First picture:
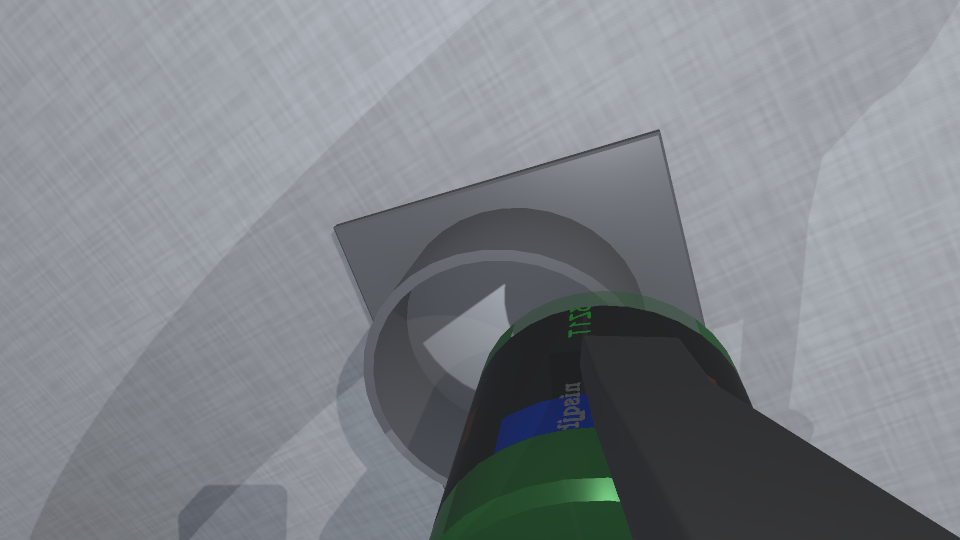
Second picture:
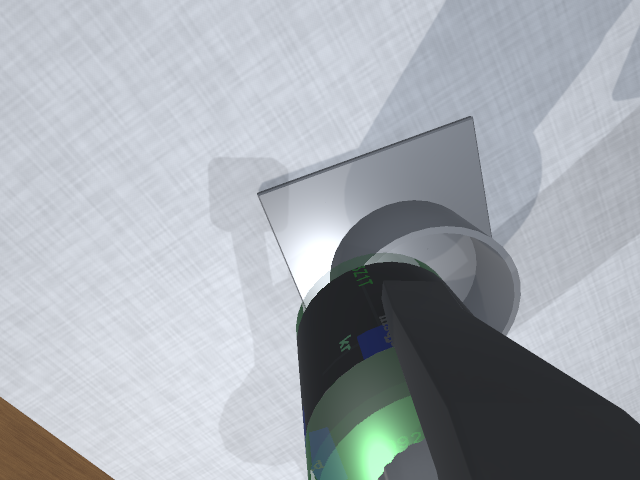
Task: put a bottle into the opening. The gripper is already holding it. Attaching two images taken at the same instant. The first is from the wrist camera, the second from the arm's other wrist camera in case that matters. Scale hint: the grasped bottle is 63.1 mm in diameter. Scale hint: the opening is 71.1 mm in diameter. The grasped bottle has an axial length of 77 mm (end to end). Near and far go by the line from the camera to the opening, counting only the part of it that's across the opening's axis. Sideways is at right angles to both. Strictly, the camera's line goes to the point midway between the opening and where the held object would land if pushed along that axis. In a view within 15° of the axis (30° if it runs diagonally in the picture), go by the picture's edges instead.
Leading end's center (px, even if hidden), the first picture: (605,404)
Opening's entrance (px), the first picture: (504,388)
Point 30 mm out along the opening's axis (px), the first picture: (486,465)
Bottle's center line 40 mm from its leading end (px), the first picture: (610,527)
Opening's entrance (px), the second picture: (432,312)
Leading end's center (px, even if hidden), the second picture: (374,322)
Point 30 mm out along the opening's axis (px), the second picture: (466,361)
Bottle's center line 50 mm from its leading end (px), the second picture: (417,426)
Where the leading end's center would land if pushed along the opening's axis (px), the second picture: (372,317)
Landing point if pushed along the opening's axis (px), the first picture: (605,396)
